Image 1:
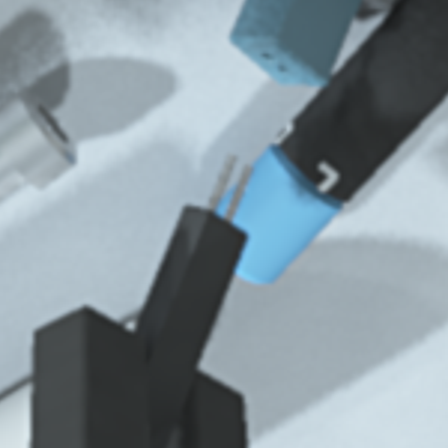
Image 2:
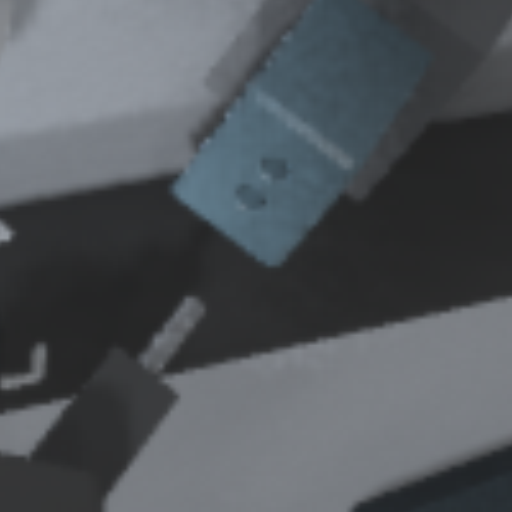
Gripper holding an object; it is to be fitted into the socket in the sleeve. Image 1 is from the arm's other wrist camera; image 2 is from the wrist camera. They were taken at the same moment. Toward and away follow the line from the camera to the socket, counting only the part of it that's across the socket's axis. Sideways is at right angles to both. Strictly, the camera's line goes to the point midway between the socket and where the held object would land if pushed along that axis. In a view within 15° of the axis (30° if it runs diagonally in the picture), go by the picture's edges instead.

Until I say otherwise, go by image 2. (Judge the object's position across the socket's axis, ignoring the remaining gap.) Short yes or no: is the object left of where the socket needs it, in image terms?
No
